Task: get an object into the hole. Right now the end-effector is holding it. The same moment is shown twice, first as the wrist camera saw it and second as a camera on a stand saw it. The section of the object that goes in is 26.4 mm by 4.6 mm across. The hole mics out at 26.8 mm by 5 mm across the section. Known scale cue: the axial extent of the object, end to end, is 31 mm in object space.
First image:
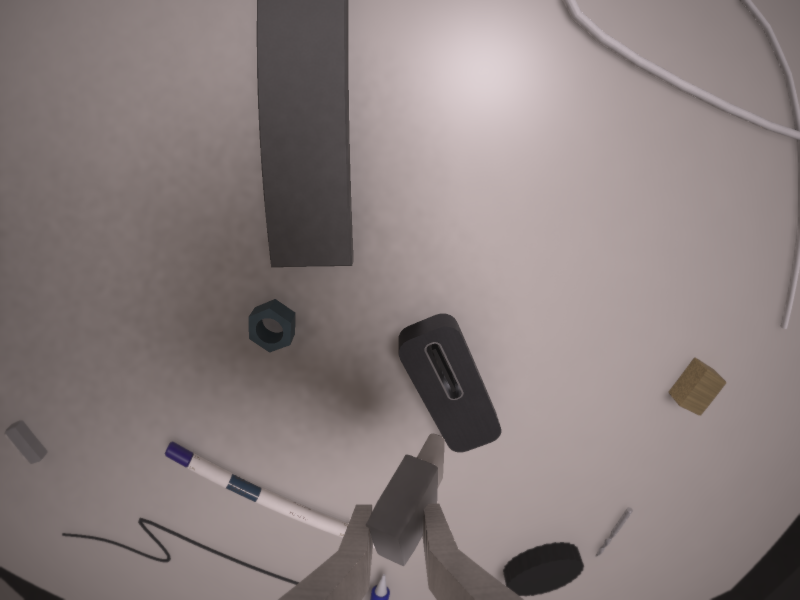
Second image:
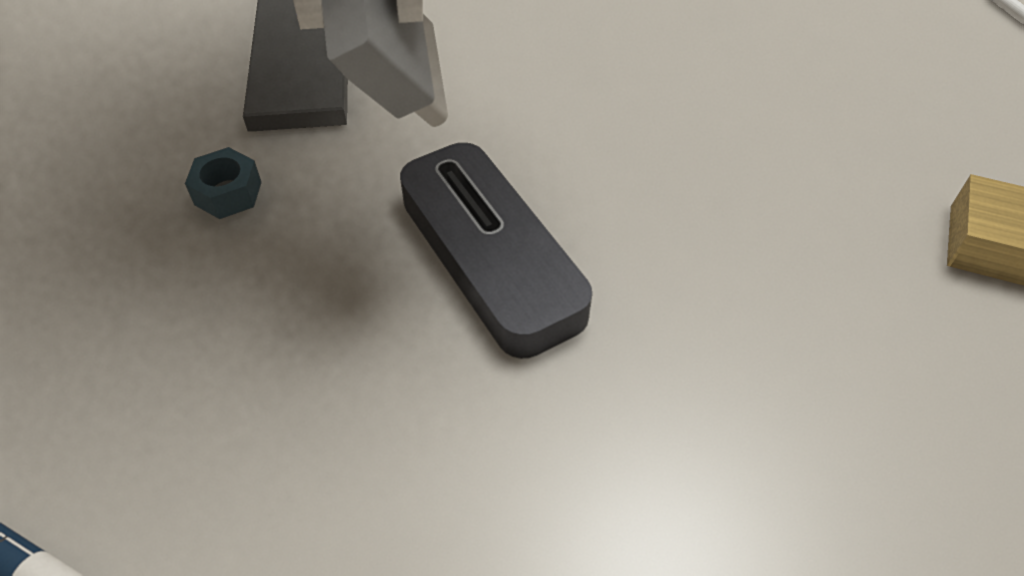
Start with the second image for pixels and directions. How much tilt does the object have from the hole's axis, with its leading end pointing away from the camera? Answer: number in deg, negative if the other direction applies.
+16
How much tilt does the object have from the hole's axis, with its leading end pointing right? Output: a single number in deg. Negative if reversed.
+28
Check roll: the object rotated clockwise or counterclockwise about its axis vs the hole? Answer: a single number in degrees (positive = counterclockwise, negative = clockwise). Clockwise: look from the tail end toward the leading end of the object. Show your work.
Across its leading end, its midline runs from [422, 77] to [441, 68]
Matched to the hole, that would run from [423, 80] to [439, 65]
So it's rolled about 24° clockwise
=> -24
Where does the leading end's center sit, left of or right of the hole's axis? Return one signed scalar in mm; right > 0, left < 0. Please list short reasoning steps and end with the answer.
Leading end at [431, 73], hole at [468, 195]
Gap along the axis ≈ 40.6 mm
Pushed straight in, it lands at [443, 204]
Its miss has a component of 25.5 px left
Scale that way ≈ 4.01 px/mm
Offset = 25.5 / 4.01 = 6.4 mm
=> -6.4
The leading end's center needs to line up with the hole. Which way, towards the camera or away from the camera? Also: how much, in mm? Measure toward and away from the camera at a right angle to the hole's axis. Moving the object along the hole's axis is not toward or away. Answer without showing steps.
2.5 mm away
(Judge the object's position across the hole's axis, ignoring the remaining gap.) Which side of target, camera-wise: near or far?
Near.
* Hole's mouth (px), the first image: [444, 372]
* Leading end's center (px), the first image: [436, 457]
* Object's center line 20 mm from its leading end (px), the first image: [405, 514]
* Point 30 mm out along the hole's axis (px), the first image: [454, 427]
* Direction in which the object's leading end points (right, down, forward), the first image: [0.46, -0.58, 0.67]
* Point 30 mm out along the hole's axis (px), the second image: [463, 102]
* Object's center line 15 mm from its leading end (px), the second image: [391, 35]
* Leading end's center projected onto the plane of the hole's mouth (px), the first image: [427, 378]
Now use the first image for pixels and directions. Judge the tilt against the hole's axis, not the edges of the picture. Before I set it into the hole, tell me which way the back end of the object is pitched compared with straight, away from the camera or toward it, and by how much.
Away from the camera by 11°
